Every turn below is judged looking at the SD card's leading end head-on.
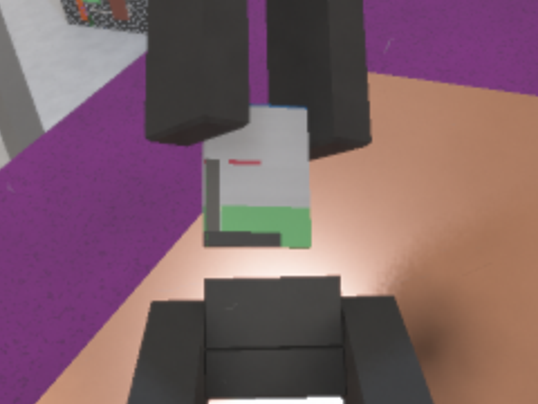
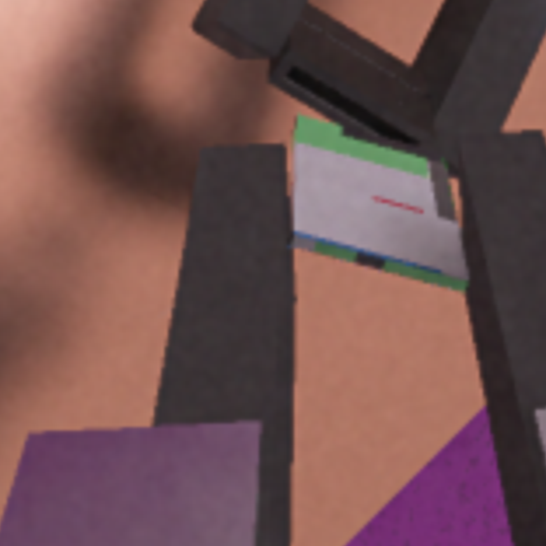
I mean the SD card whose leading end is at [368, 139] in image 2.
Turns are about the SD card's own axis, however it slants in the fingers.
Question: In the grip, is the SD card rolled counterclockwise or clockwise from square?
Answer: Counterclockwise
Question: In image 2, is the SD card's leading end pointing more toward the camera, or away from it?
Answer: Away
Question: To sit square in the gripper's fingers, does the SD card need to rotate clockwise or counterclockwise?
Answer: Clockwise
